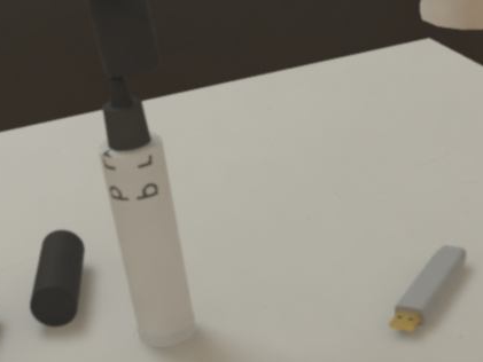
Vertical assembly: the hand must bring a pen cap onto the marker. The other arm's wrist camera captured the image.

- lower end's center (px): (133, 67)
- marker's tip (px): (116, 77)
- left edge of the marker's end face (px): (110, 79)
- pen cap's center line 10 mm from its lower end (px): (124, 31)
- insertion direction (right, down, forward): [0.11, 0.82, 0.56]
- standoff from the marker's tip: 2.5 mm
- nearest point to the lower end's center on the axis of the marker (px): (114, 69)
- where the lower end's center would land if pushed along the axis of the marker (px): (135, 76)
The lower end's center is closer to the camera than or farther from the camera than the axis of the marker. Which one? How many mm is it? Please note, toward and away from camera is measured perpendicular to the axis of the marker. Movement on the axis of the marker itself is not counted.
1.3 mm closer
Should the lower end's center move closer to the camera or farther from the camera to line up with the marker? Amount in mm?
1.3 mm farther
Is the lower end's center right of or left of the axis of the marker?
right
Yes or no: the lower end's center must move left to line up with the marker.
yes
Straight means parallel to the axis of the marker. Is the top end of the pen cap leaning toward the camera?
No
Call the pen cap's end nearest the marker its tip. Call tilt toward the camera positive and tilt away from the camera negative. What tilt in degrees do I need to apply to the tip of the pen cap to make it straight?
-2°
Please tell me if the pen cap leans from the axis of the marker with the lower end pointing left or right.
right
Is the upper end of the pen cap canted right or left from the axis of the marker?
left
